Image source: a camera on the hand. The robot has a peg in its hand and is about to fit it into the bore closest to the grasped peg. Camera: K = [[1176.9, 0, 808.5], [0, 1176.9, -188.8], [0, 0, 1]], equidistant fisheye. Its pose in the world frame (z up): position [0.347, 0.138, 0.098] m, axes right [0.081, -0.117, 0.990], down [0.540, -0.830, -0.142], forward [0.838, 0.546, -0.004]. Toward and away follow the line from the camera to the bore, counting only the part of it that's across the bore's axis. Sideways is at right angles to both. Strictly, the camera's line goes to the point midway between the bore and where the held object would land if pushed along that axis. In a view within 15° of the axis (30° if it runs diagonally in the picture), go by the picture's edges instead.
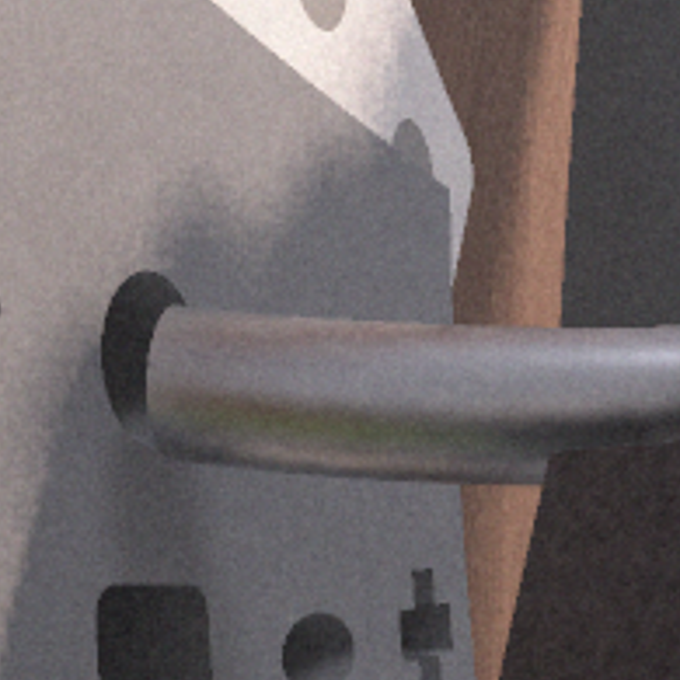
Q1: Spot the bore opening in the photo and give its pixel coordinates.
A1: [153, 359]
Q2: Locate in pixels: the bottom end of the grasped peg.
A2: [174, 383]
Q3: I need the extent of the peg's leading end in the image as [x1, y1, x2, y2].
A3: [146, 305, 198, 460]
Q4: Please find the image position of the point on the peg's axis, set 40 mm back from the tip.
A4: [654, 406]
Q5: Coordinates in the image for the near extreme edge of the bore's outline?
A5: [100, 356]
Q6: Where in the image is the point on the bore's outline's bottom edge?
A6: [158, 448]
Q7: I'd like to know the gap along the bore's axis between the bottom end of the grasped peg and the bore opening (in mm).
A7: 3.9 mm
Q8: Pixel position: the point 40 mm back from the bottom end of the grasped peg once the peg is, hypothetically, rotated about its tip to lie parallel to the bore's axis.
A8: [642, 374]
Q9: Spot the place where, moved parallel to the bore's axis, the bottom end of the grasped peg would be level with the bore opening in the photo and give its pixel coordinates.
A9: [137, 381]
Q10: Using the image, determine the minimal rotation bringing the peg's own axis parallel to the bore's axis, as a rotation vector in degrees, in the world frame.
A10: [-2, -14, 0]
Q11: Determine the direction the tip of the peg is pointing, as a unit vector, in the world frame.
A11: [-0.25, 0.04, -0.97]
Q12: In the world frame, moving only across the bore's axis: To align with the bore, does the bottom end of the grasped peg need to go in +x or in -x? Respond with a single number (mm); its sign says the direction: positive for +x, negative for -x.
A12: +2.4
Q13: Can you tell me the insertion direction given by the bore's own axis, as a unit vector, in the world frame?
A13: [0.00, 0.00, -1.00]
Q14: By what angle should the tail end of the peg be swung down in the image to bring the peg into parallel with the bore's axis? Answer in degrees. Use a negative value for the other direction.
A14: -4
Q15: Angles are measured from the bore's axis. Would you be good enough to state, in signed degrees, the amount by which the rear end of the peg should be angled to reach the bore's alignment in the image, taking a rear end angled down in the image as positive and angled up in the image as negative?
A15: -4°
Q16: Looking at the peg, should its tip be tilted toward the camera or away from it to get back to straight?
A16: away
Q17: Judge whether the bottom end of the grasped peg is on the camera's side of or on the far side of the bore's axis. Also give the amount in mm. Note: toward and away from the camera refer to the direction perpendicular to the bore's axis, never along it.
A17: camera's side, 2.7 mm
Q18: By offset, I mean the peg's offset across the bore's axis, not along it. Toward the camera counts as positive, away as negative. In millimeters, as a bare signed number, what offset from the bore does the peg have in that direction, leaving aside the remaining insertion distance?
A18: 2.7
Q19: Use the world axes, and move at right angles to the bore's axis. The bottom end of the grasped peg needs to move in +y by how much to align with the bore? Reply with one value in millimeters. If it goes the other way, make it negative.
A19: +2.3
